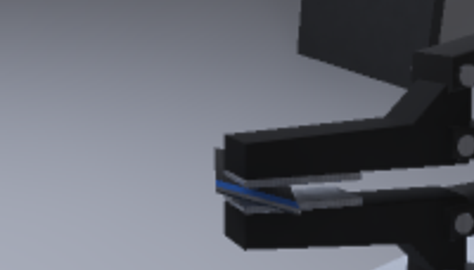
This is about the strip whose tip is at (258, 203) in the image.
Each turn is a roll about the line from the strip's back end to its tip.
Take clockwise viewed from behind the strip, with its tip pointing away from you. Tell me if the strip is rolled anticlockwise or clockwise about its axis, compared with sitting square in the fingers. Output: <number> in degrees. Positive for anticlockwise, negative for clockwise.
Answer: 16

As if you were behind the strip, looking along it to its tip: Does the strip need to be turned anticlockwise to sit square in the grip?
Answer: No

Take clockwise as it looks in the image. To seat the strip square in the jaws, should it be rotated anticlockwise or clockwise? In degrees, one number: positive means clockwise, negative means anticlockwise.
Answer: -16

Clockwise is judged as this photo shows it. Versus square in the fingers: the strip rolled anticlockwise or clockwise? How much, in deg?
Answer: Clockwise, 16°
